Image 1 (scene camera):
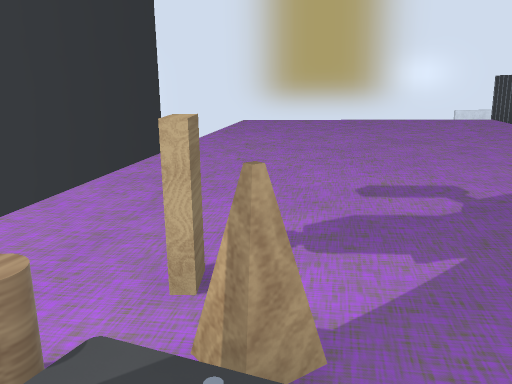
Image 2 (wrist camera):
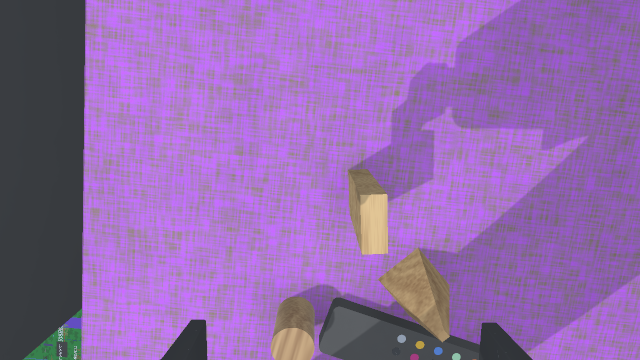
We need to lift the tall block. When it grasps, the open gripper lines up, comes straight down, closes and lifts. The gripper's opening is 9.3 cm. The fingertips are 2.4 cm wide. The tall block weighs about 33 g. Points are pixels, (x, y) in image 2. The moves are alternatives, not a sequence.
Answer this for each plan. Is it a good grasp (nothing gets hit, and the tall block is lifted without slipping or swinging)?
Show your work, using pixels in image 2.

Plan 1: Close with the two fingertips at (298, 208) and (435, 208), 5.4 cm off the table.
Way in: clear.
The fingers overlap it by 4.5 cm from their tips.
Width at the pads: 1.4 cm
Once gripped, the pads press on it head-on.
Weight: about 33 g
Center of mass: (365, 205), 0.1 cm horizontally from the middle of where it's gripped
The pads can hold that.
Answer: Yes.

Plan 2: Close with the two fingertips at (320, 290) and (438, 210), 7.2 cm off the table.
Way in: clear.
The fingers overlap it by 2.7 cm from their tips.
They meet a corner or a slope.
That's too steep for friction to hold.
Answer: No.

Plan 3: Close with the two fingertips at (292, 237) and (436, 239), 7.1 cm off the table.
Way in: clear.
The fingers overlap it by 2.9 cm from their tips.
Width at the pads: 1.5 cm
Once gripped, the pads press on it head-on.
Weight: about 33 g
Center of mass: (365, 205), 1.4 cm horizontally from the middle of where it's gripped
The pads can hold that.
Answer: Yes.
